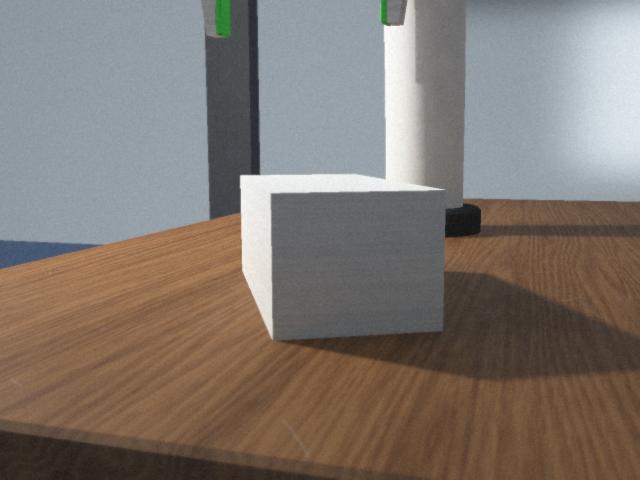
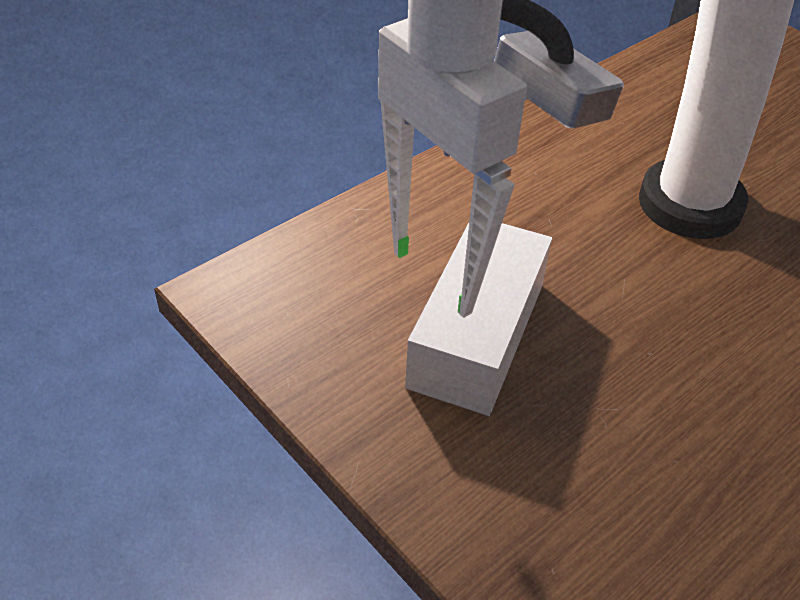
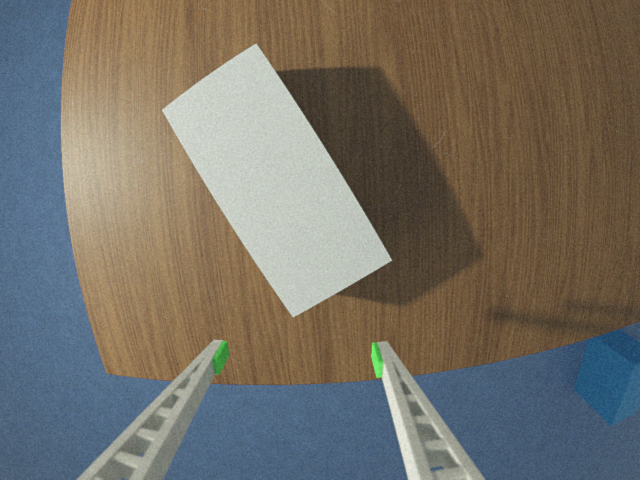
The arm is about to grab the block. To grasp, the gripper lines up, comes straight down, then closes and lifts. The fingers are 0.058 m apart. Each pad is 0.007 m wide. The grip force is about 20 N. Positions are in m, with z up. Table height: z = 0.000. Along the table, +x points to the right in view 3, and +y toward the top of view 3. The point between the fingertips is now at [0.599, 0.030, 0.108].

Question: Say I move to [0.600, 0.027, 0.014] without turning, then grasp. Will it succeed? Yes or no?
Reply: No
